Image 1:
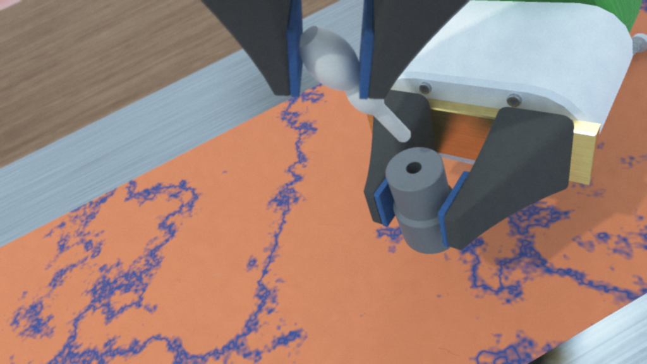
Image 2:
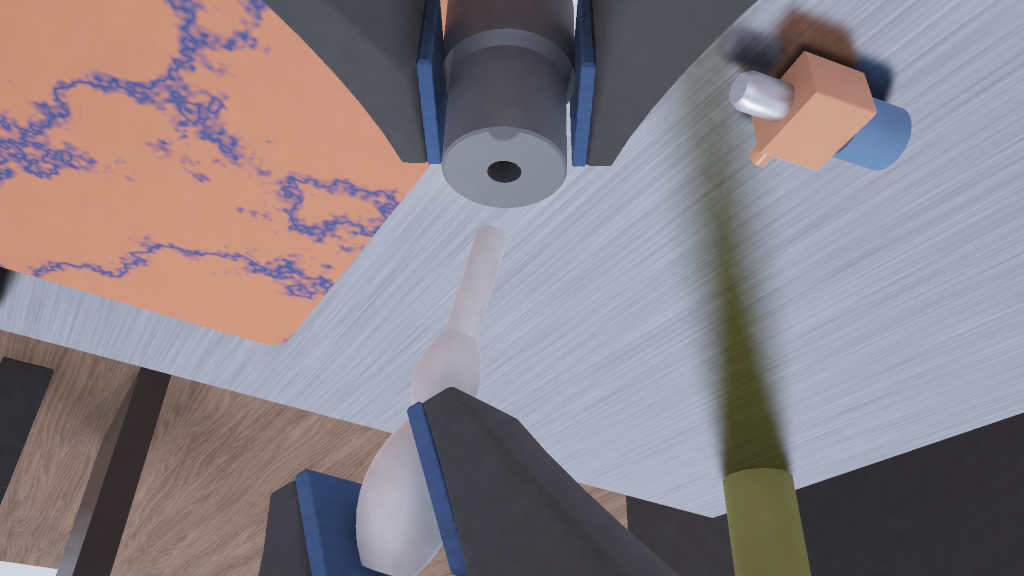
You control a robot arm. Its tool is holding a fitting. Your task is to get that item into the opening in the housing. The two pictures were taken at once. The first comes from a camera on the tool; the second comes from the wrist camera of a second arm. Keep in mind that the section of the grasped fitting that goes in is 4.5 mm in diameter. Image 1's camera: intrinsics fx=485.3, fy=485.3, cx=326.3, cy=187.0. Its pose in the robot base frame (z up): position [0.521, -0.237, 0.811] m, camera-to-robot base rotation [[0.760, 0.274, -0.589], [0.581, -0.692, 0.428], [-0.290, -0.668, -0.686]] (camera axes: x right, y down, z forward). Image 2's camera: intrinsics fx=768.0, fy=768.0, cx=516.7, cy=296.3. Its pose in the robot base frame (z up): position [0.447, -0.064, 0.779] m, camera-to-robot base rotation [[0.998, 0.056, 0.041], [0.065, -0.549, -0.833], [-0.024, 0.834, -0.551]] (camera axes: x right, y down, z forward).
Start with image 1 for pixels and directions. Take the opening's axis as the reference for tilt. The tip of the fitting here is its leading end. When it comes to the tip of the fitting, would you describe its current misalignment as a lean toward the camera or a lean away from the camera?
Away

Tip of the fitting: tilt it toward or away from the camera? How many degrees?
Toward, 2°

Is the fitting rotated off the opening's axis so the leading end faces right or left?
Right

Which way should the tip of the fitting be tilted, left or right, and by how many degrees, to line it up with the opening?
Left, 20 degrees

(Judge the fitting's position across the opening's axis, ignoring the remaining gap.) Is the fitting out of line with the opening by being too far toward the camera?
No

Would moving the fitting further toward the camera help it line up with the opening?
Yes
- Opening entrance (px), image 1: (413, 167)
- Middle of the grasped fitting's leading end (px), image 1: (405, 137)
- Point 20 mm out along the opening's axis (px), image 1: (400, 123)
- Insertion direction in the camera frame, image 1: [0.32, 0.62, 0.71]
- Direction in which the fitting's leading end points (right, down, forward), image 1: [0.62, 0.47, 0.63]
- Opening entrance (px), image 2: (504, 172)
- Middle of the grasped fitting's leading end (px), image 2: (493, 231)
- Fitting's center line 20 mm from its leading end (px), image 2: (450, 366)
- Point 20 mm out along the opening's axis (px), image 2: (499, 286)
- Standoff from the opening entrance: 12.1 mm
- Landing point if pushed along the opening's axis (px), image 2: (496, 163)
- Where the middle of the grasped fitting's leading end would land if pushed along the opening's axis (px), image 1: (413, 162)
